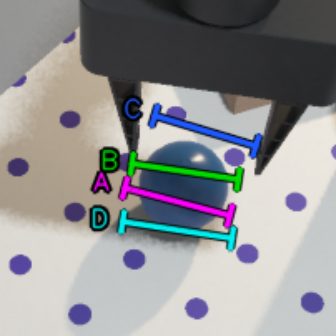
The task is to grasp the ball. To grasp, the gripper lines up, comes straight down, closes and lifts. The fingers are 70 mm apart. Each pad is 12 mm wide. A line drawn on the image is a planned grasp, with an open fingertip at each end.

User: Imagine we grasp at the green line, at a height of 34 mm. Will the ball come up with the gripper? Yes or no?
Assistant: Yes
